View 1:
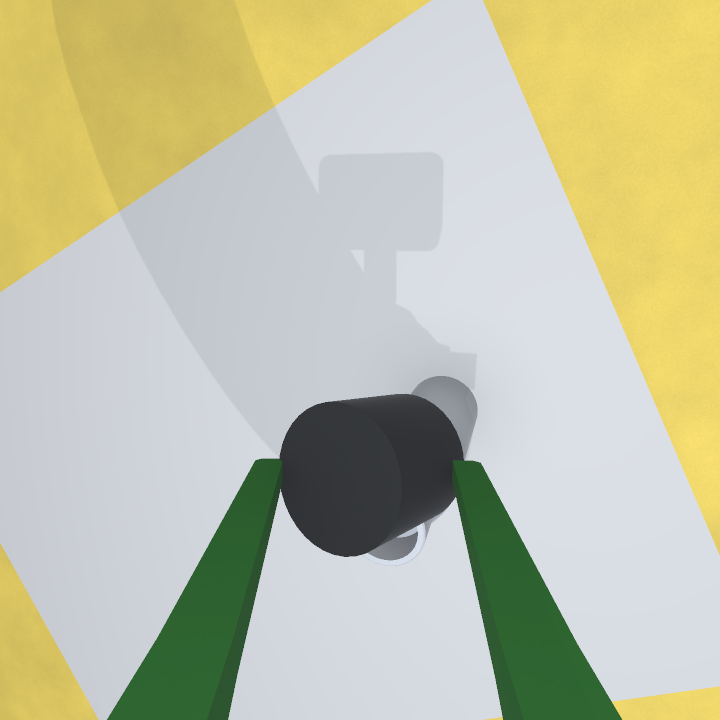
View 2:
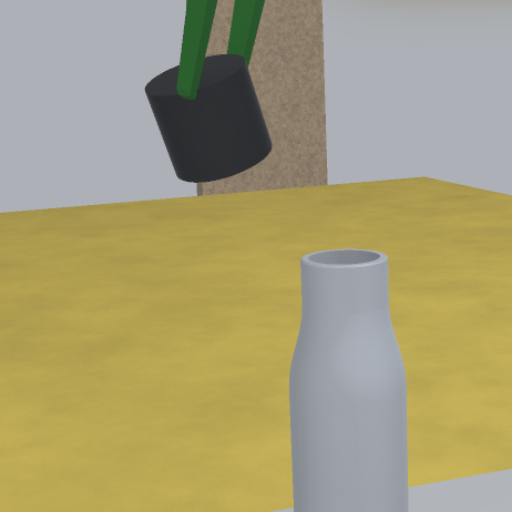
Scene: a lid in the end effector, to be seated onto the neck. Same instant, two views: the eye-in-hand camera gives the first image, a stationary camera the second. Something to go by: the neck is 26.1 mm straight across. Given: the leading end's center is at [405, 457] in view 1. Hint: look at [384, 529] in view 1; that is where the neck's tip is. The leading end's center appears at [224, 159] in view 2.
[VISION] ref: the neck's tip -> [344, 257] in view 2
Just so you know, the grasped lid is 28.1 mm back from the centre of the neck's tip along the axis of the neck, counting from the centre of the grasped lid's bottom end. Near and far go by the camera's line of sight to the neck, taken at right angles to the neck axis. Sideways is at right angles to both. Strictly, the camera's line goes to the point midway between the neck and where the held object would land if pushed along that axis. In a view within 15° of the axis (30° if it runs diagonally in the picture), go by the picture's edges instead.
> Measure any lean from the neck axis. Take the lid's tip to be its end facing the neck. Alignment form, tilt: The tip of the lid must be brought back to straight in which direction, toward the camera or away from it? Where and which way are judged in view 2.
The tip must be brought back 16° toward the camera.
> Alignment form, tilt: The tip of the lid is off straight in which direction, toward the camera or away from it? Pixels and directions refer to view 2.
The tip is off straight by 16° away from the camera.
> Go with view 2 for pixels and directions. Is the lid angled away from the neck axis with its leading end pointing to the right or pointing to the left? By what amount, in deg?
14° right
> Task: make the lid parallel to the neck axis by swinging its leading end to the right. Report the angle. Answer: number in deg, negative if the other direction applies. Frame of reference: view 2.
-14
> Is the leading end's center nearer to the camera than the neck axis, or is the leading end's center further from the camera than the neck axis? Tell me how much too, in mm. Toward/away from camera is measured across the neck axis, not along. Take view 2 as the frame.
19.5 mm further
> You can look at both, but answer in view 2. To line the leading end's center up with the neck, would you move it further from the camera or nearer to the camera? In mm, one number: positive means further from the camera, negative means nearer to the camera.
-19.5
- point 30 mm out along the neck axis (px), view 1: [355, 589]
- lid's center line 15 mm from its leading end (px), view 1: [371, 467]
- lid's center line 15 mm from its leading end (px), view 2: [209, 114]
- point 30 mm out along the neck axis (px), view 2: [341, 156]
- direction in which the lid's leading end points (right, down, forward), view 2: [0.23, 0.85, 0.48]
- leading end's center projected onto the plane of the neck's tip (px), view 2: [229, 249]
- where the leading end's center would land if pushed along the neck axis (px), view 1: [426, 418]
